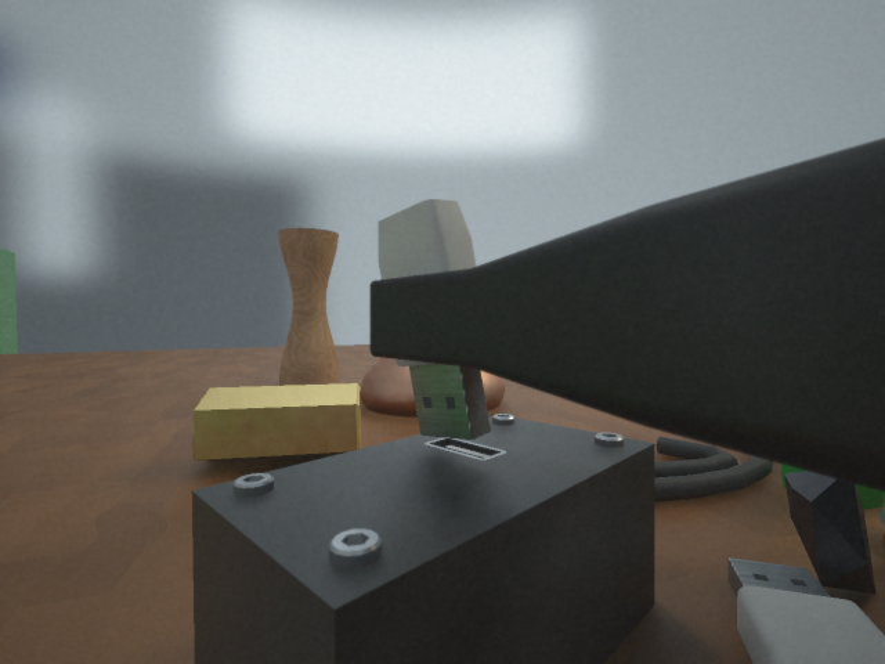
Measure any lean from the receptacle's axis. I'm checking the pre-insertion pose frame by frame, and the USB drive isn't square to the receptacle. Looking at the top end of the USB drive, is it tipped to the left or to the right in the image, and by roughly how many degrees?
To the left, about 9.3°

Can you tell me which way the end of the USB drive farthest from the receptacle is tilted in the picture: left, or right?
Left

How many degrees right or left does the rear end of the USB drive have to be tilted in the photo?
9.3° right.

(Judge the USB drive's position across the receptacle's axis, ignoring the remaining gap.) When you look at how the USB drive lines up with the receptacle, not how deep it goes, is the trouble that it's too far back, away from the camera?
No

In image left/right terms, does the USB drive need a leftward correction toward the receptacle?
No
